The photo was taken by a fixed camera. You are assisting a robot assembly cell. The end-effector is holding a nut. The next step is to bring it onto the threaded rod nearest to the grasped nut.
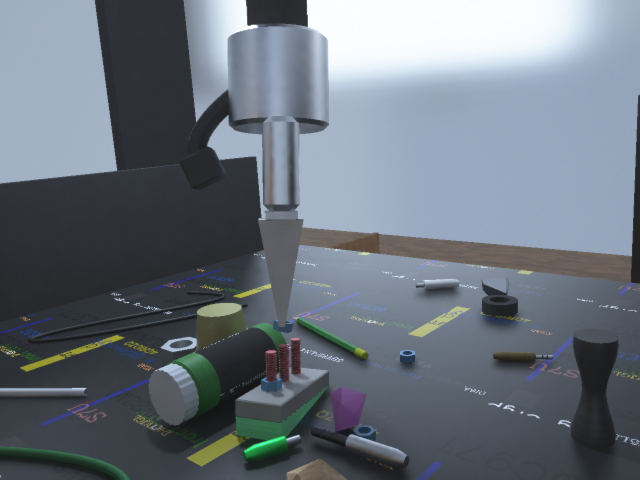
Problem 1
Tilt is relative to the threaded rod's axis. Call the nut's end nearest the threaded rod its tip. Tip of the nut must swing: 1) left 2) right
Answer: 2
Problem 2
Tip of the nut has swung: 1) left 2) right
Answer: 1
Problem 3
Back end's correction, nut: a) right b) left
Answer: b
